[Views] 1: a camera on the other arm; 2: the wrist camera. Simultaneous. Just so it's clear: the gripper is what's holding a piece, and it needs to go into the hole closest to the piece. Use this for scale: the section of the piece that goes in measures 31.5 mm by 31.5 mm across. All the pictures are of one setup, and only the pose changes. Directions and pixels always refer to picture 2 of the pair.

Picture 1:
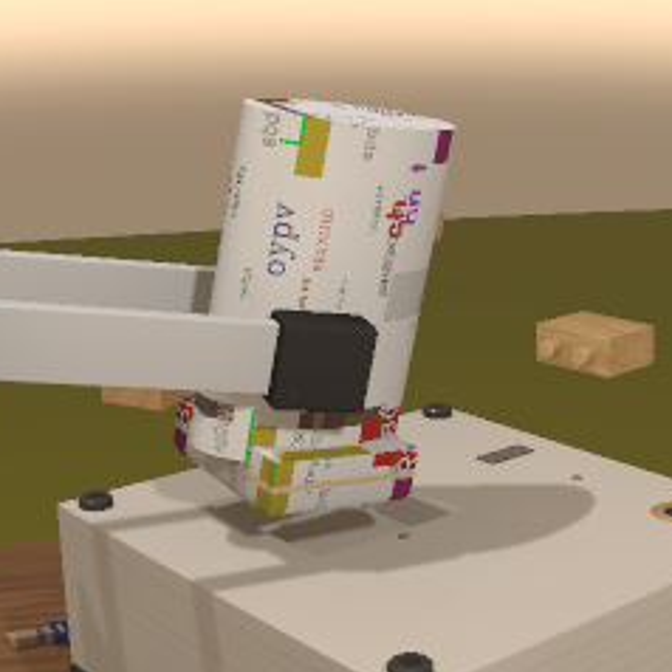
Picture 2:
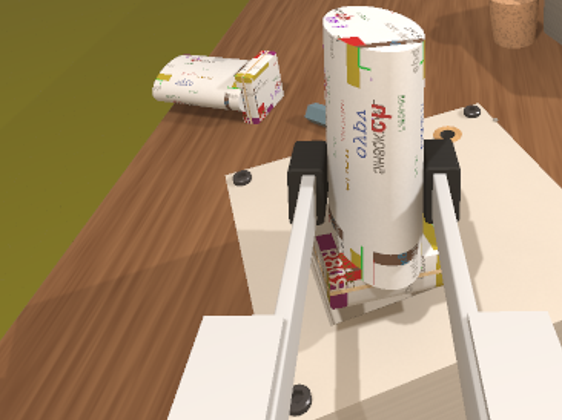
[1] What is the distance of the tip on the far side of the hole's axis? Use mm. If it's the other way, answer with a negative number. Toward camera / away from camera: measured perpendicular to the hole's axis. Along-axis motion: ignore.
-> -9

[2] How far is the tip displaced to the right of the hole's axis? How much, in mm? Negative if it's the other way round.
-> 1

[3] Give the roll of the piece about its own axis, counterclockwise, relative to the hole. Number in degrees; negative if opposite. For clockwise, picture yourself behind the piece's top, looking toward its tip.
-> -2

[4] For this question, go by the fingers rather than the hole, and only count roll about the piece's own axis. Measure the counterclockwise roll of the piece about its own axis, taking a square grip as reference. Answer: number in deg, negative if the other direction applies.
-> 16

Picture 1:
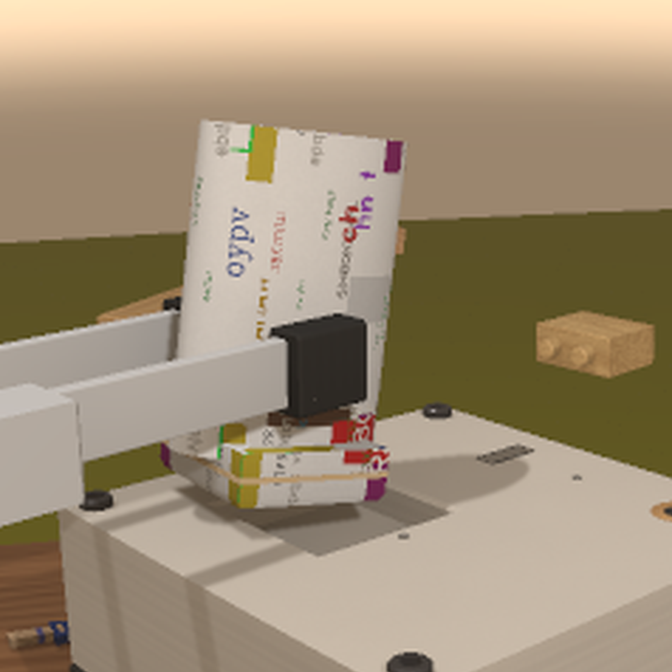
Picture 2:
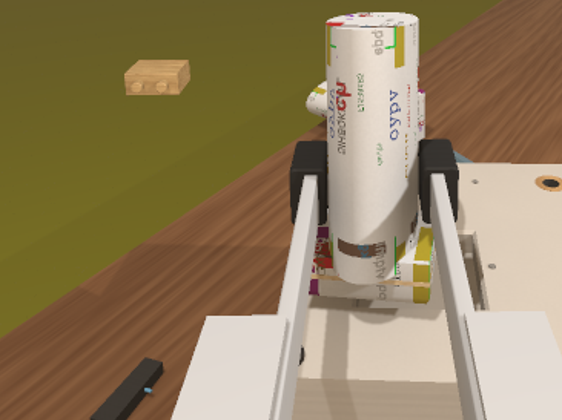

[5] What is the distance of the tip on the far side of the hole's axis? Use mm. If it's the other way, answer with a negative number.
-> -6

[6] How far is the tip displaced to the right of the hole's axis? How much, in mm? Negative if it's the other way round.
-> -12

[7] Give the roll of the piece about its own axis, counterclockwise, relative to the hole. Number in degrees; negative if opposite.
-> -6

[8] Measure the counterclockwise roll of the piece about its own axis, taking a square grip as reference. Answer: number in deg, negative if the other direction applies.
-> -9

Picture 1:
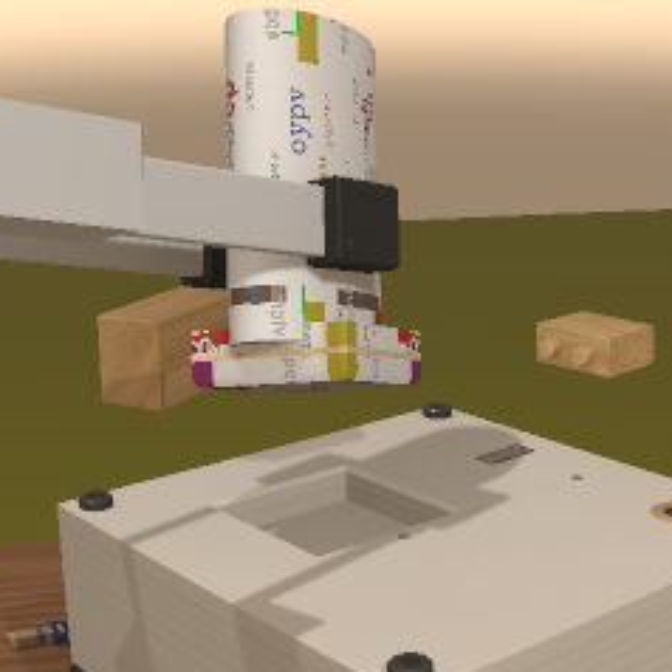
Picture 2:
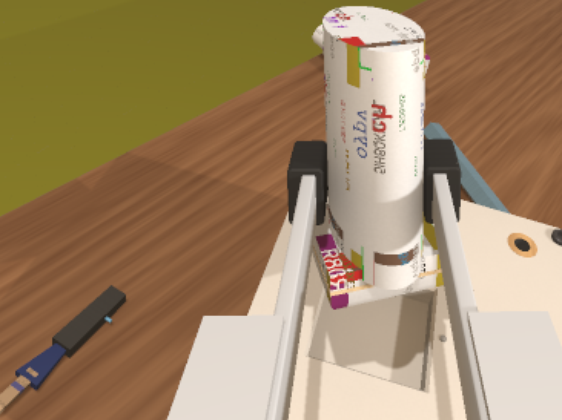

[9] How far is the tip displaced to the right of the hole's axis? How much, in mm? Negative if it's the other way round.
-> -6

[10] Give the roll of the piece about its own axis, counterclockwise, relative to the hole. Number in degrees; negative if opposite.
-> 25

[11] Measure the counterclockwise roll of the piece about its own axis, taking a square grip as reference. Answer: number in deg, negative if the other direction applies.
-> 17
